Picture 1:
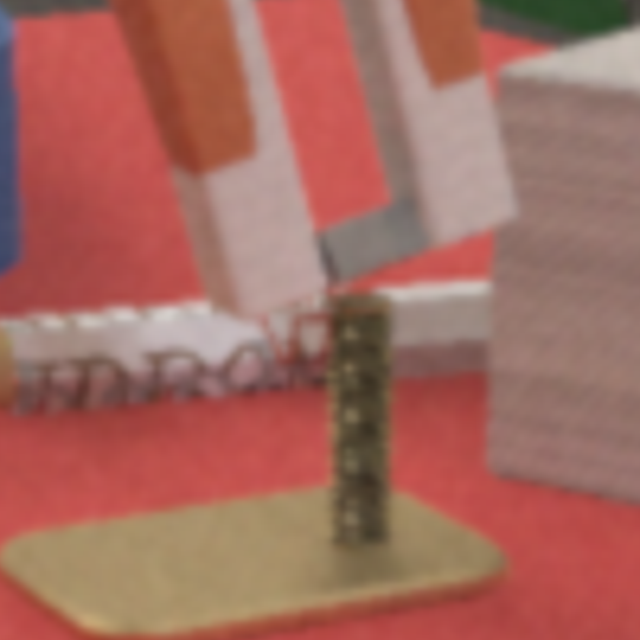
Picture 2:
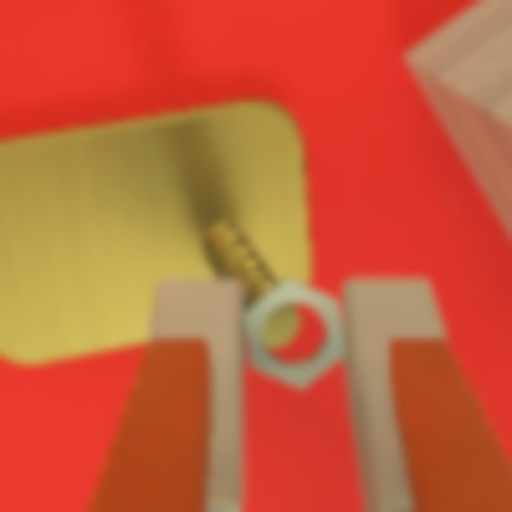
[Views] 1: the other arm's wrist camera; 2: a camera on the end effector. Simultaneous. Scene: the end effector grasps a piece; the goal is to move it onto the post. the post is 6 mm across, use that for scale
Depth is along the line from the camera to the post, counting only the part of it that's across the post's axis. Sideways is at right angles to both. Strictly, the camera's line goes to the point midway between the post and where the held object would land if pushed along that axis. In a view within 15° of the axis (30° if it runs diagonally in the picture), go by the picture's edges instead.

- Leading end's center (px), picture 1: (374, 272)
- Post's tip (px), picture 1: (361, 298)
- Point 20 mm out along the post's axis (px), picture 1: (363, 74)
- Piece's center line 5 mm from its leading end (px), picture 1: (354, 219)
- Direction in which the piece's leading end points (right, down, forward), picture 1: [0.36, 0.93, 0.09]
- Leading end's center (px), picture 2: (293, 329)
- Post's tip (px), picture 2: (274, 324)
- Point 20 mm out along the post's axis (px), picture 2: (334, 419)
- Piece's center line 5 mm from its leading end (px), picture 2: (294, 334)
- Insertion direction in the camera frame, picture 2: [-0.26, -0.35, 0.90]
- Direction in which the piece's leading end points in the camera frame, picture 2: [0.00, 0.01, 1.00]
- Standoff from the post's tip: 2.2 mm
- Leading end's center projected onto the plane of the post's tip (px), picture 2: (287, 320)
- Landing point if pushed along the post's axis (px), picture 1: (374, 296)
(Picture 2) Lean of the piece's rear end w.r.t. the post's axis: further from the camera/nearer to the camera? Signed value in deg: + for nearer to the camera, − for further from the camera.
26
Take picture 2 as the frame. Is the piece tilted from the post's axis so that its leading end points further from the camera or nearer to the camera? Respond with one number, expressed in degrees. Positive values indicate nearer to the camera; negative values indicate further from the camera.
-26
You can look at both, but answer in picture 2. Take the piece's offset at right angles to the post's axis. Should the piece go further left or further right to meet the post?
left
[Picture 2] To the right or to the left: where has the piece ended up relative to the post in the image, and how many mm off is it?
To the right, 1.4 mm
